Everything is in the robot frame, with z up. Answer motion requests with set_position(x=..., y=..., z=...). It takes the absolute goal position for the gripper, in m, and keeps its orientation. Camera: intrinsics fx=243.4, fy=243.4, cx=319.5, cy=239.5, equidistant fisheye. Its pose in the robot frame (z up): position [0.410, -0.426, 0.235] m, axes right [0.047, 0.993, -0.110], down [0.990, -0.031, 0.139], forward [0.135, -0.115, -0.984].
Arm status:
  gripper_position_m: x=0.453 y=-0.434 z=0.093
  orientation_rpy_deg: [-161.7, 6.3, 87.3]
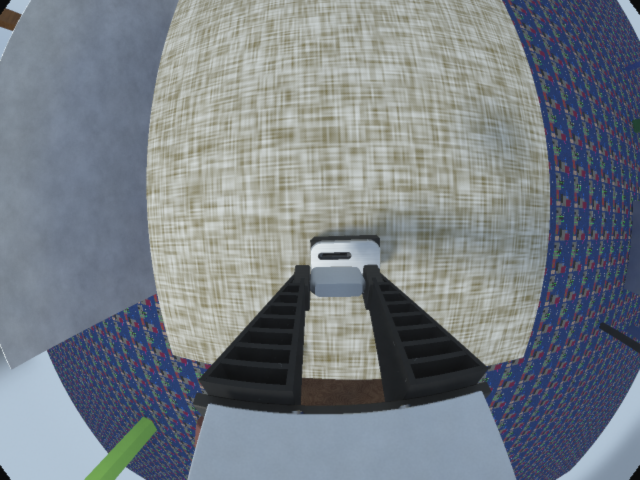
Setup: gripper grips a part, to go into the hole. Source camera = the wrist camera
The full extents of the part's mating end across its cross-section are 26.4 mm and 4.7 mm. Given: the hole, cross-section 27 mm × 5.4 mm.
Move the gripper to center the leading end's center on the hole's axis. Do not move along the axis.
set_position(x=0.452, y=-0.436, z=0.093)

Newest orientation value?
[-161.7, 6.3, 87.3]
